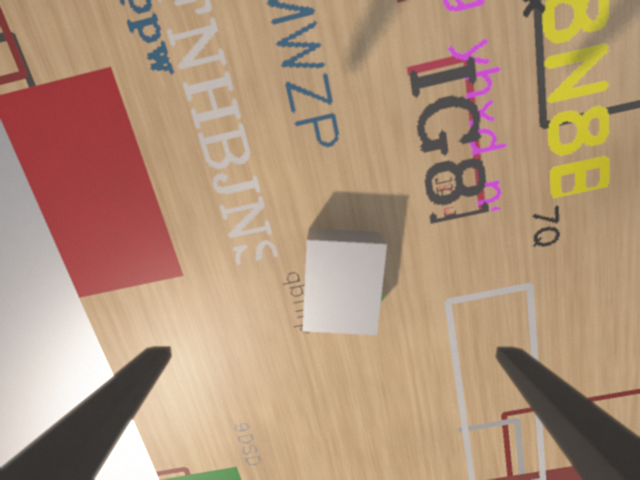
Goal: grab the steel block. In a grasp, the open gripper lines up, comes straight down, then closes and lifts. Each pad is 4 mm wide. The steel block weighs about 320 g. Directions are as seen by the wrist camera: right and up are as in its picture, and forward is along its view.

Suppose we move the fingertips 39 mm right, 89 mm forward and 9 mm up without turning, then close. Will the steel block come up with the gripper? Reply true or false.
false

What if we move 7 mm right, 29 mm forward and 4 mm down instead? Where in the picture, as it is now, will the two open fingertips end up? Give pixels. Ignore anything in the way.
(225, 337) and (473, 338)

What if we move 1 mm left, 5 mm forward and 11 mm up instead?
(175, 306) and (484, 307)
